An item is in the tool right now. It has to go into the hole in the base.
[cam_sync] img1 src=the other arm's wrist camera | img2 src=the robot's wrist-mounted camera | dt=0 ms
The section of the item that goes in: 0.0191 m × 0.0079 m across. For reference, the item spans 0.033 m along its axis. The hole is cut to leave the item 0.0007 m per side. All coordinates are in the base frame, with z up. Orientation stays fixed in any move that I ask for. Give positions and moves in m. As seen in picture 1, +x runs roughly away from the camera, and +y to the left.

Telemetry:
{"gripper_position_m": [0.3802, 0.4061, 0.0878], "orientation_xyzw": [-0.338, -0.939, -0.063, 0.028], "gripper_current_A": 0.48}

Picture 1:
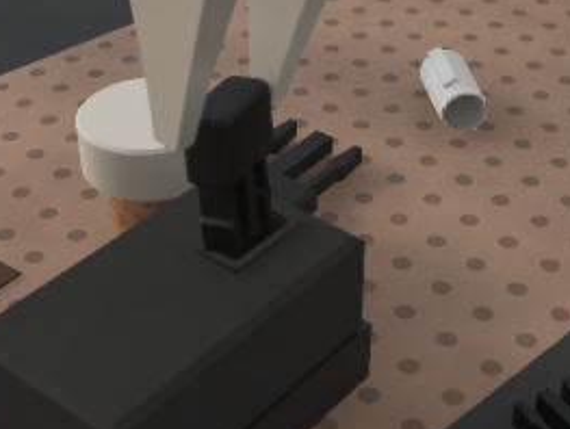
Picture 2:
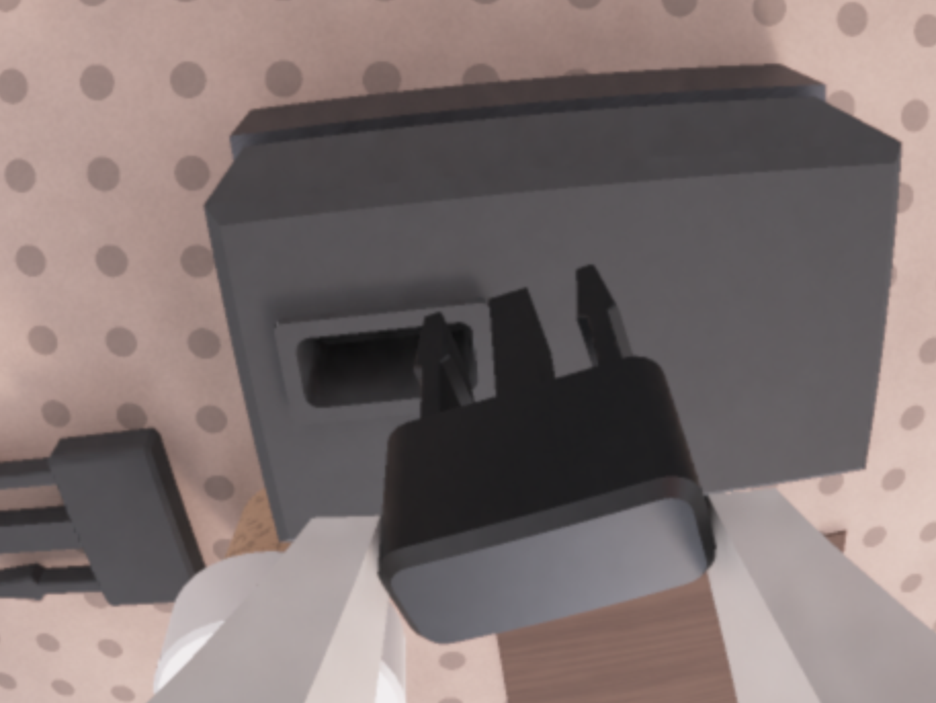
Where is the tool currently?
[0.3802, 0.4061, 0.0878]

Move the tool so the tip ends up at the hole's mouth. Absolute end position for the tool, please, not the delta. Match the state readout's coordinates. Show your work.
Now at [0.3802, 0.4061, 0.0878]
Move by [0.0175, -0.0015, -0.0131]
x: 0.3802 + 0.0175 = 0.3977
y: 0.4061 - 0.0015 = 0.4046
z: 0.0878 - 0.0131 = 0.0747
Answer: [0.3977, 0.4046, 0.0747]
